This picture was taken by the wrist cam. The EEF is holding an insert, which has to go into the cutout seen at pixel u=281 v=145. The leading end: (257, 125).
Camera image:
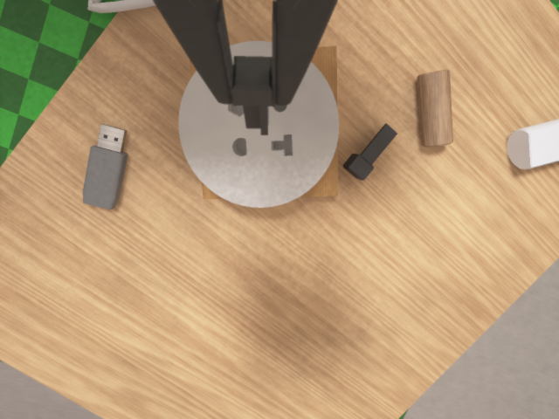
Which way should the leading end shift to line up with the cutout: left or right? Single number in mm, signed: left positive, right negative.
-6.4

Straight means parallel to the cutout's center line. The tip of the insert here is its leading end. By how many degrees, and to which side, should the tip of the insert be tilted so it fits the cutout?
6.4° to the right

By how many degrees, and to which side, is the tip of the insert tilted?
6.4° to the left

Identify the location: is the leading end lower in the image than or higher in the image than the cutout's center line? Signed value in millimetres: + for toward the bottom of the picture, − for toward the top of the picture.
-9.4

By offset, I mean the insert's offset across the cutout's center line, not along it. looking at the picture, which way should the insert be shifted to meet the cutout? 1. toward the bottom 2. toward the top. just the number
1

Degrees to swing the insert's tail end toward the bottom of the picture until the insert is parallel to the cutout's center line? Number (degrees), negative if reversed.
+29.2

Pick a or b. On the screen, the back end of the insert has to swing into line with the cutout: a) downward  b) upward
a

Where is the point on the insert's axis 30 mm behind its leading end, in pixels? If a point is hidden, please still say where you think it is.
(253, 76)

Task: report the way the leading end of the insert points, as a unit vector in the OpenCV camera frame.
[-0.02, 0.27, 0.96]

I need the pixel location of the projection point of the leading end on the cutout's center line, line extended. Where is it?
(274, 150)

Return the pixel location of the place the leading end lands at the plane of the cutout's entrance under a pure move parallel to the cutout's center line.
(267, 124)

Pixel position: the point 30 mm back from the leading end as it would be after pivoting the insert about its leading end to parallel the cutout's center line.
(240, 125)

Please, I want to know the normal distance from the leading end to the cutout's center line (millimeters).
11.4 mm
